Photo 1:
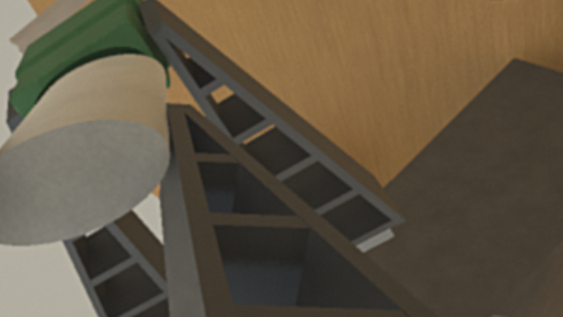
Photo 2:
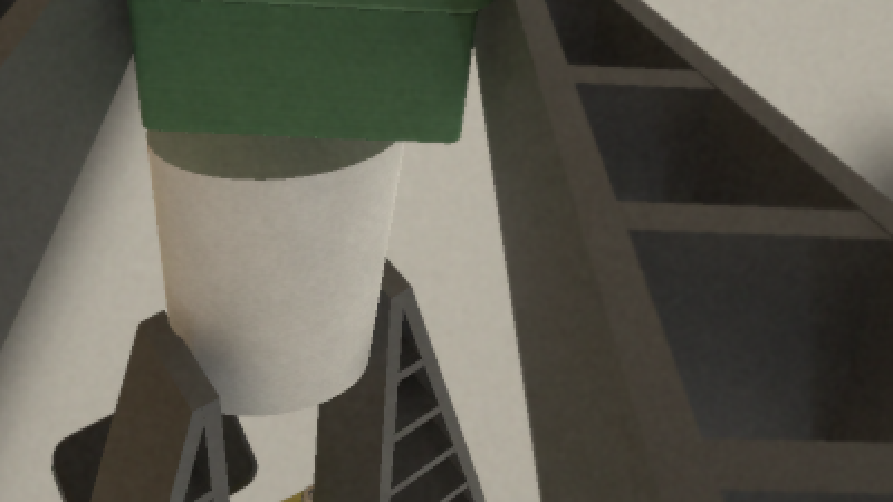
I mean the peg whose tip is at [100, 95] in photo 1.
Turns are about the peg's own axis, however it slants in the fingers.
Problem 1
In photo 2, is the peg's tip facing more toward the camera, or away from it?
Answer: Toward
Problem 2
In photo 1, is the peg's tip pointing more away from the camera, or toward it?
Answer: Away
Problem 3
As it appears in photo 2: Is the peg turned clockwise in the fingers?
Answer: Yes
